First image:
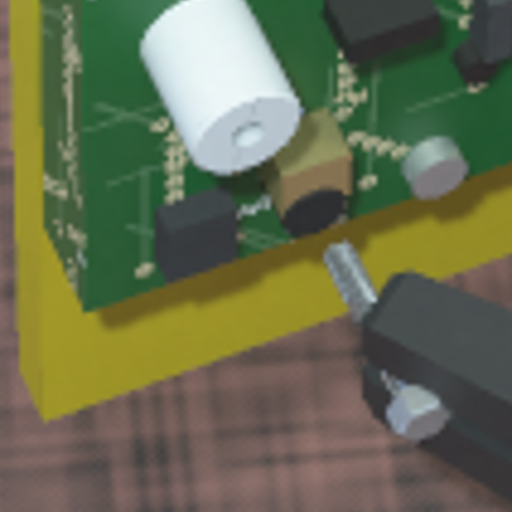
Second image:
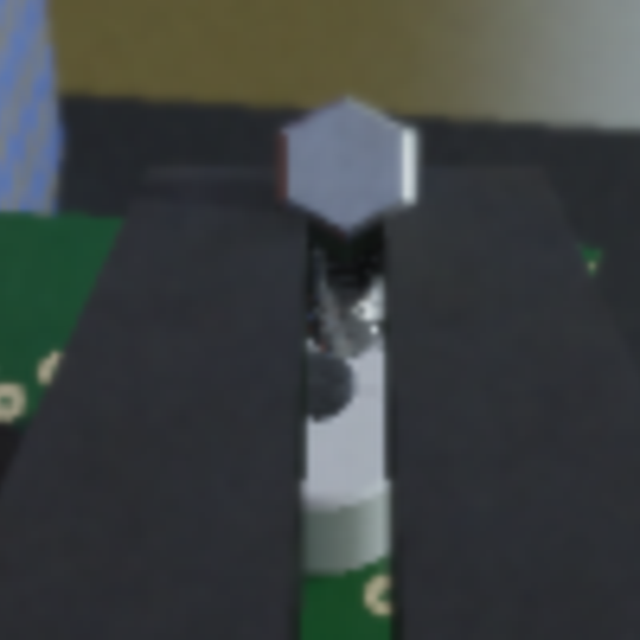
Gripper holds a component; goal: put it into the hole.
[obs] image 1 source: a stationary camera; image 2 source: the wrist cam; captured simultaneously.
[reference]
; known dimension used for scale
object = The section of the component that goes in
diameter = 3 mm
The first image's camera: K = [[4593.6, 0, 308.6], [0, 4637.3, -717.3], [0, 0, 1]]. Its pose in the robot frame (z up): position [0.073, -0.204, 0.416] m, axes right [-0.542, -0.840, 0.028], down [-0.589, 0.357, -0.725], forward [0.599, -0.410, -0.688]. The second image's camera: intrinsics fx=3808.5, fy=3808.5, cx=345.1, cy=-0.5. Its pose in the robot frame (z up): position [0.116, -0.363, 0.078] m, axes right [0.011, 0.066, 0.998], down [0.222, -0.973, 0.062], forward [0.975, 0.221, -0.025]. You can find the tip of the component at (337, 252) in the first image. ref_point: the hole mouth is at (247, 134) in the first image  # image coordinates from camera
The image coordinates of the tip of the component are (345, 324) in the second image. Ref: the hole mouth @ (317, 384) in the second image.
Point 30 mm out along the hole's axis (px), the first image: (384, 400)
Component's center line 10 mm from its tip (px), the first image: (384, 342)
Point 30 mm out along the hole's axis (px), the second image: (312, 150)
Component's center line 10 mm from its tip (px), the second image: (345, 244)
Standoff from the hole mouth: 1.55 cm
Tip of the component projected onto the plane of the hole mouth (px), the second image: (345, 430)
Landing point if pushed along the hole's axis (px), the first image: (268, 118)

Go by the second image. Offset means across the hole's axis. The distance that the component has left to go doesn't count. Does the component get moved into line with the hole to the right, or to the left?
left

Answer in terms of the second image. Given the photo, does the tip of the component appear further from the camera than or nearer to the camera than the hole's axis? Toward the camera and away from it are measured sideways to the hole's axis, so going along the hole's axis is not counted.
Nearer
